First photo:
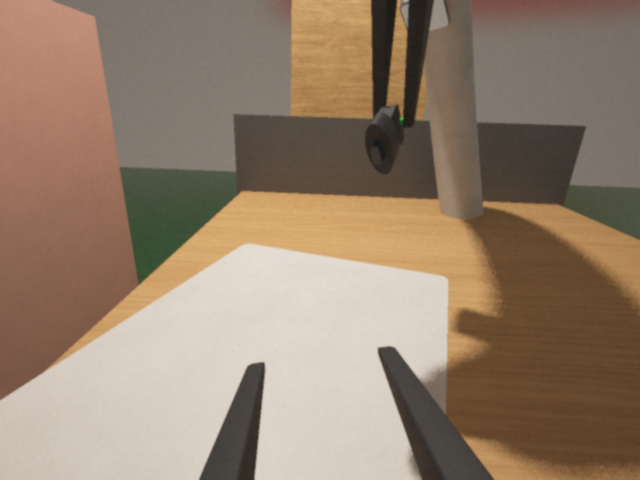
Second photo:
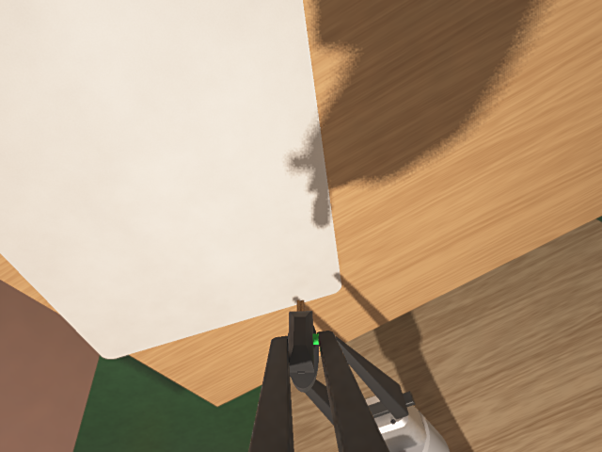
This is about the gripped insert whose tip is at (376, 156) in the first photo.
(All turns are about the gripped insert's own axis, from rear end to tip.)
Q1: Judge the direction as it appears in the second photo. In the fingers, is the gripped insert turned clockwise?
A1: Yes

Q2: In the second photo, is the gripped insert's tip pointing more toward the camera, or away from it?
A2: Away
